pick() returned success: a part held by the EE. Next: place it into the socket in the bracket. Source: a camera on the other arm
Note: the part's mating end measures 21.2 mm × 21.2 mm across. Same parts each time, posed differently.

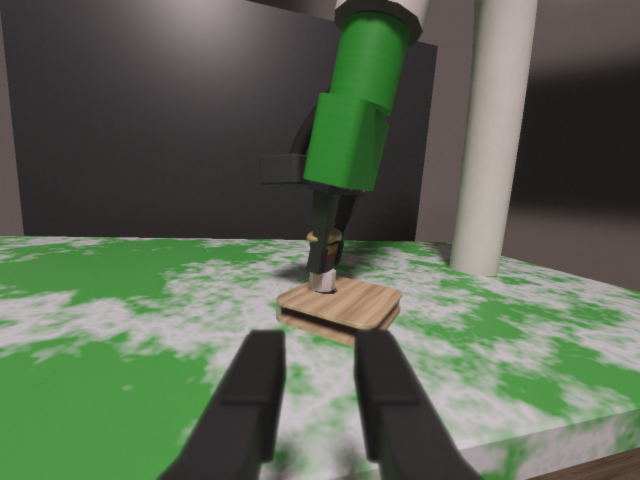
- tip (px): (321, 288)
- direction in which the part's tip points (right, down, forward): [-0.06, 0.98, 0.17]

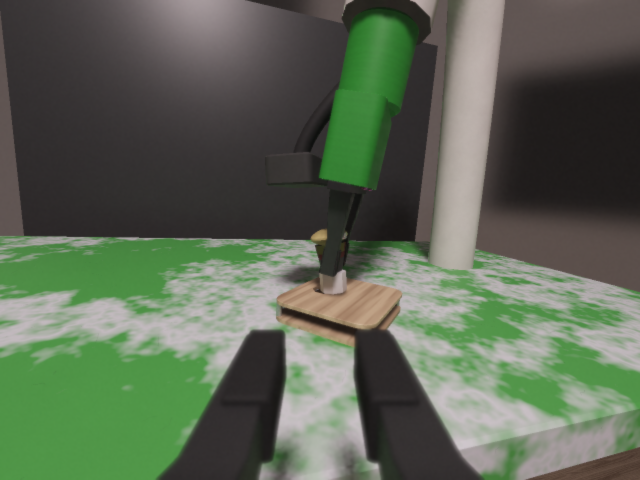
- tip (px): (333, 290)
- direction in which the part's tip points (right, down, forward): [0.07, 0.99, 0.09]

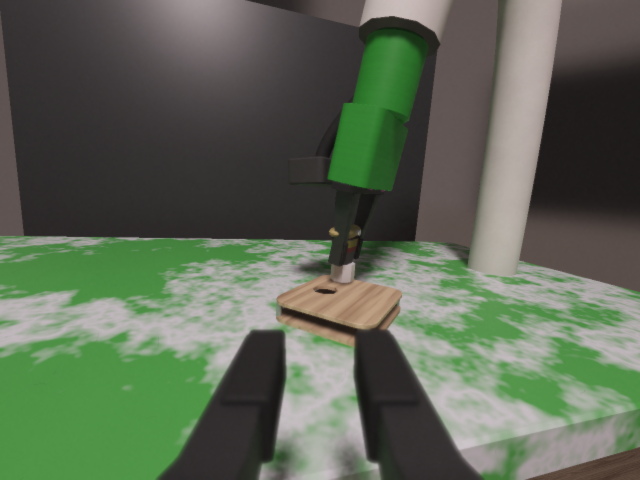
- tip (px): (342, 279)
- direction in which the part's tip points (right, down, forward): [-0.06, 0.98, 0.16]

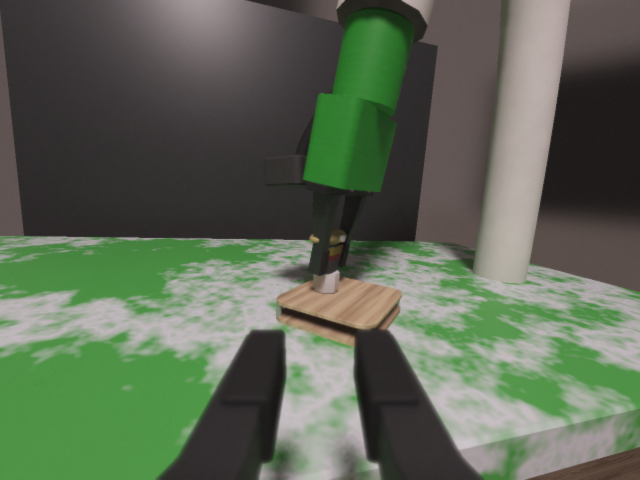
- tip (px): (325, 289)
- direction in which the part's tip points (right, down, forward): [-0.06, 0.98, 0.17]

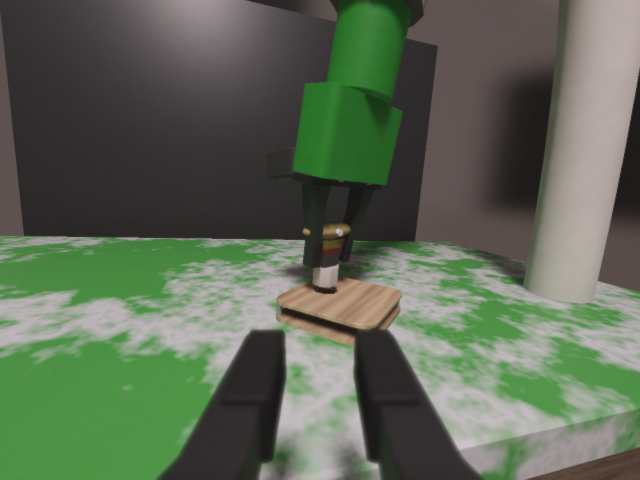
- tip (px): (324, 283)
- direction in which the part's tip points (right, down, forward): [-0.07, 0.98, 0.21]

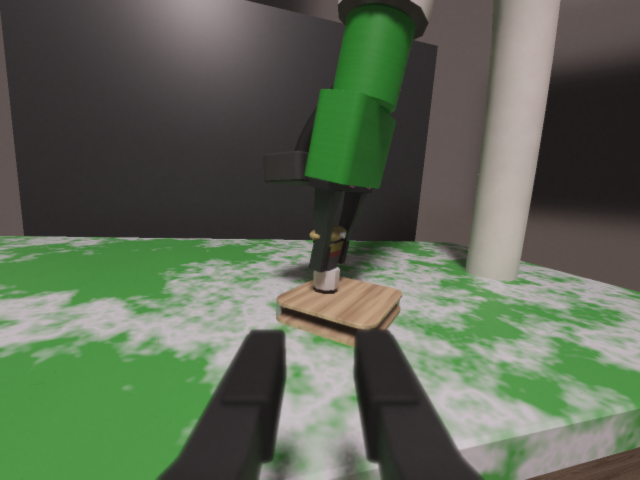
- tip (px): (325, 286)
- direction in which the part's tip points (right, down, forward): [-0.06, 0.98, 0.16]

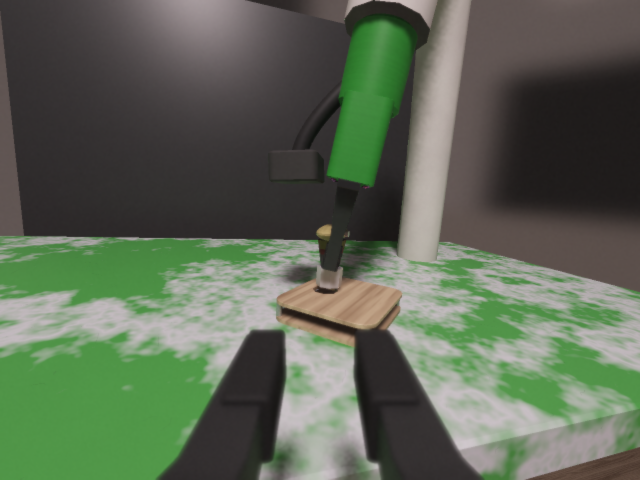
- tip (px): (328, 285)
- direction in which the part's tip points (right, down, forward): [-0.08, 0.99, 0.13]

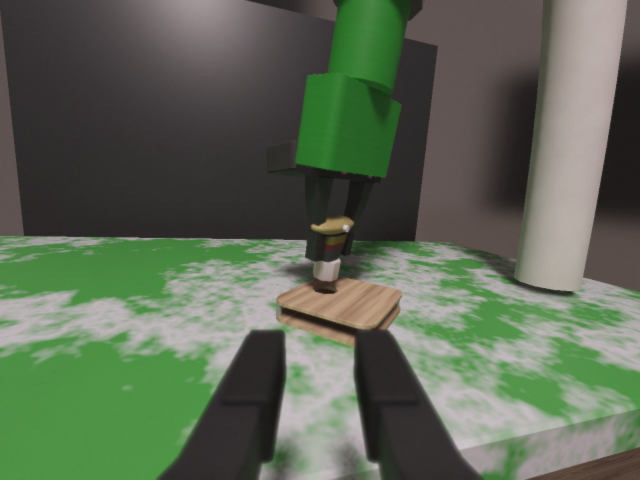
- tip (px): (324, 276)
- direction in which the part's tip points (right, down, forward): [-0.15, 0.94, 0.30]
